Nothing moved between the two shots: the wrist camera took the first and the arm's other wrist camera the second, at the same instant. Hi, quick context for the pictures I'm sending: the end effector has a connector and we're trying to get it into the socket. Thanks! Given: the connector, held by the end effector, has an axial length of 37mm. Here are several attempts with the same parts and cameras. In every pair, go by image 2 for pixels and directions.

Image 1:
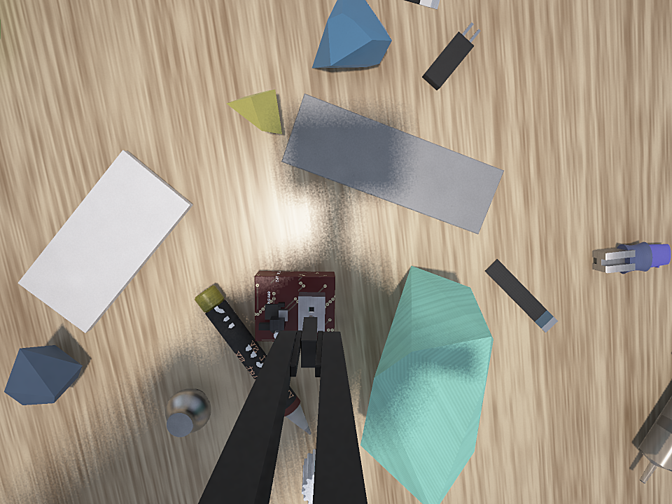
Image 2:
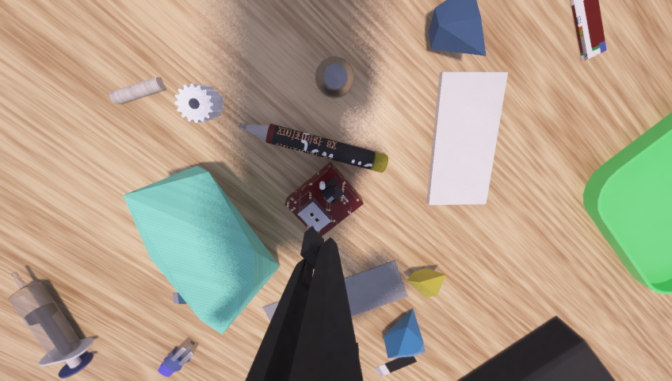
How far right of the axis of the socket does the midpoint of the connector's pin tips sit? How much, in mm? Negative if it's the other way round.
0.9
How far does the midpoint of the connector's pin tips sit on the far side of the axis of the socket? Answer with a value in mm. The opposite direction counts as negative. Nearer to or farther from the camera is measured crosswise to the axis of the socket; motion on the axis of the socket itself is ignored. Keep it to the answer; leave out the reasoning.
0.9
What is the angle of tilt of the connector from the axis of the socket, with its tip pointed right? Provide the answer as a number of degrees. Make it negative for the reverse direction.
1.2
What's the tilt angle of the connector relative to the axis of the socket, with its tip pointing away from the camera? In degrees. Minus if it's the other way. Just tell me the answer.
1.3
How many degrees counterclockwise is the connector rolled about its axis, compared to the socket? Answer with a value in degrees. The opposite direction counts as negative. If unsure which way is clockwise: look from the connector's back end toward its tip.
0.0
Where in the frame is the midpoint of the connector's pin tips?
[315, 229]
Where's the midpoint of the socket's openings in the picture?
[314, 217]
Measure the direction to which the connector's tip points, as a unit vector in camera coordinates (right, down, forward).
[-0.02, -0.28, 0.96]
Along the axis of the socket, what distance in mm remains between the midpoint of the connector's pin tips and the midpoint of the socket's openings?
16.7 mm

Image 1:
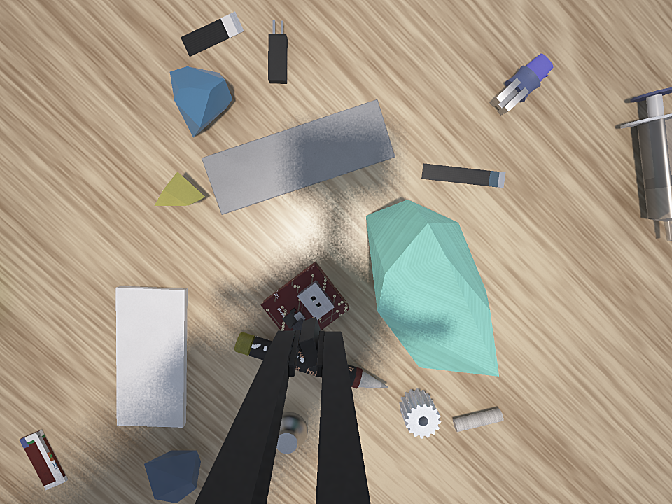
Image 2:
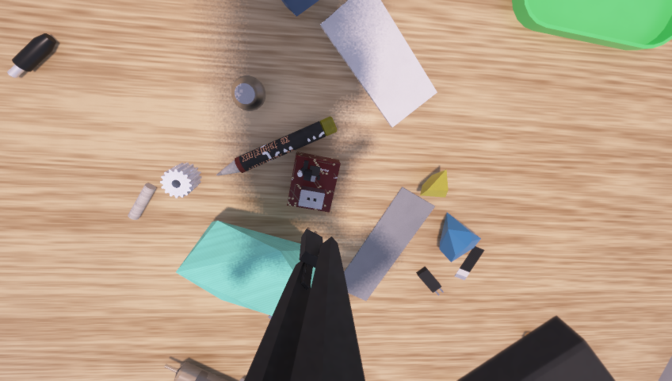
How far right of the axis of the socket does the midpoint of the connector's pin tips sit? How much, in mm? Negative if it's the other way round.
-0.2
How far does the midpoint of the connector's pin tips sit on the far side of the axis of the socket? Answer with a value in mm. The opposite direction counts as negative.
1.3
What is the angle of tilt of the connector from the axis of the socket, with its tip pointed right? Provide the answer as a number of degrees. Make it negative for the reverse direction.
1.0
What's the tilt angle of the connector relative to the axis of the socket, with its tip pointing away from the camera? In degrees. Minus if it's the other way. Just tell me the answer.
1.8
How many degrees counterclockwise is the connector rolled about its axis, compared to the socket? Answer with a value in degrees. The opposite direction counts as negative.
-19.0
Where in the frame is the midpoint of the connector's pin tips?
[312, 230]
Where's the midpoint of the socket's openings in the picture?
[311, 199]
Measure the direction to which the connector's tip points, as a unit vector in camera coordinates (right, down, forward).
[-0.07, -0.29, 0.95]
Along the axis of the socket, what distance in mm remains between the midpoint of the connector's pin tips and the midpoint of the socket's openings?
51.8 mm

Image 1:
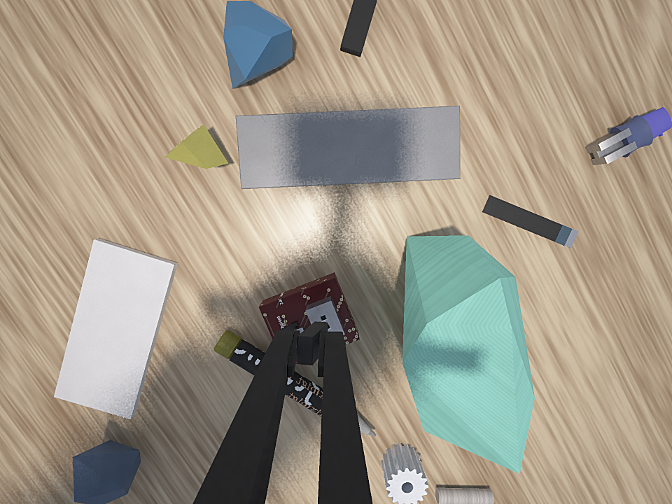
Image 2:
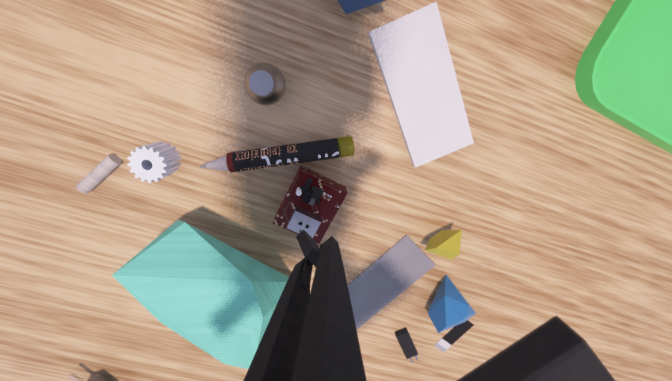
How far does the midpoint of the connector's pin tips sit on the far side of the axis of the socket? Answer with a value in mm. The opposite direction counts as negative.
0.4
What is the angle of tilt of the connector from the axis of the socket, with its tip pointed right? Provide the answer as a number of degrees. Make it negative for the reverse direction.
-12.1
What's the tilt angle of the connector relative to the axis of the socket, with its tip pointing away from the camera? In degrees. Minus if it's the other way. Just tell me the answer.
4.8
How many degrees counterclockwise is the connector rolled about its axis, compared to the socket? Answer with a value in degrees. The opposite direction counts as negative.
-22.5
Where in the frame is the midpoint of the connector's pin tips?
[303, 233]
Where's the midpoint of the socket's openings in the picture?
[303, 225]
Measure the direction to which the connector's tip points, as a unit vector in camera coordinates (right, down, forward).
[-0.28, -0.23, 0.93]
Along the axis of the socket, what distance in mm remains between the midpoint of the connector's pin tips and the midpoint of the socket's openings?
11.7 mm

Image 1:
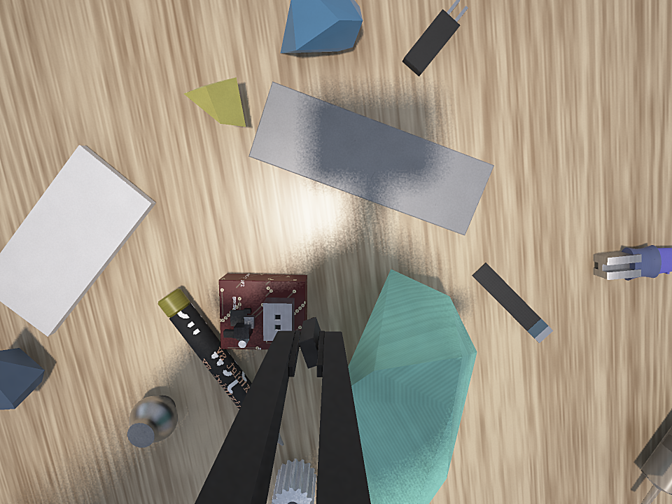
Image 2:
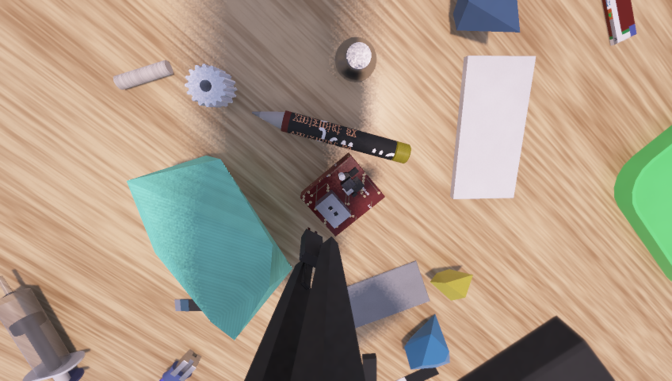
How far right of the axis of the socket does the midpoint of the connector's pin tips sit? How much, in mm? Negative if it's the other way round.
-13.8
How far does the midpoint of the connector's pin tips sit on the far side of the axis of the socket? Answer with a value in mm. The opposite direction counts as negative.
11.4
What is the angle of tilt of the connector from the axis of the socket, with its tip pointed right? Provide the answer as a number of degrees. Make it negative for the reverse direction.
-0.7
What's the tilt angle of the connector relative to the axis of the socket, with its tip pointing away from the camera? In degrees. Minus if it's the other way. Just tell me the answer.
-2.0
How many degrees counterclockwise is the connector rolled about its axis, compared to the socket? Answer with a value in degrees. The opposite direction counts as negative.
19.9
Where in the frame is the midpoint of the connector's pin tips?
[312, 230]
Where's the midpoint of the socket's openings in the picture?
[333, 211]
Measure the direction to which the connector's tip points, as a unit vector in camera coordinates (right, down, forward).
[-0.07, -0.29, 0.95]
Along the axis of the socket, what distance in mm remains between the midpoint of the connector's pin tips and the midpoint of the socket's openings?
2.0 mm
